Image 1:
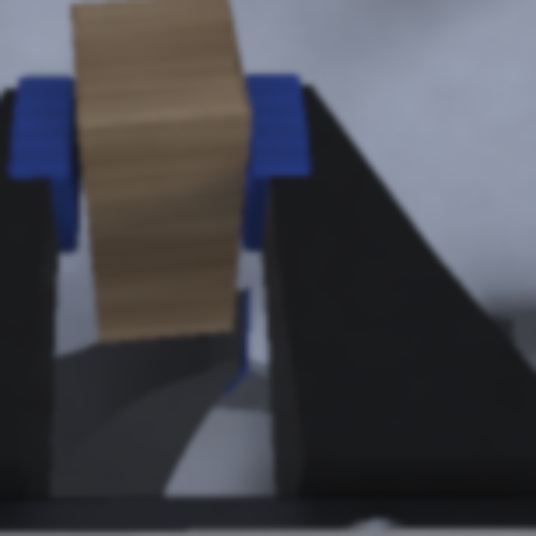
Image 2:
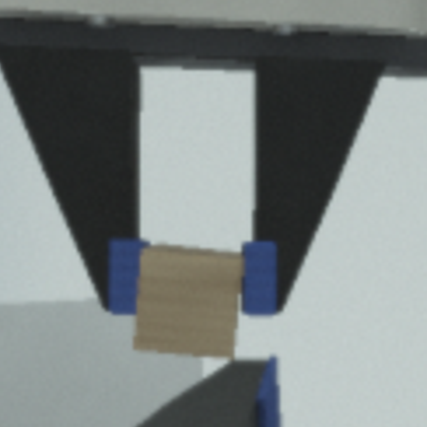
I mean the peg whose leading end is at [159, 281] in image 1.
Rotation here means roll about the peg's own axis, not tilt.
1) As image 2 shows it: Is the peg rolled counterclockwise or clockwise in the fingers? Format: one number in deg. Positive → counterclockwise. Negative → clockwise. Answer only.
-5

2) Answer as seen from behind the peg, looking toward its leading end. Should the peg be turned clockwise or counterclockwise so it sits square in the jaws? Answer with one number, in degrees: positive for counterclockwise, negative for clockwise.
-5

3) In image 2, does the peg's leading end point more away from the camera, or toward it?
toward
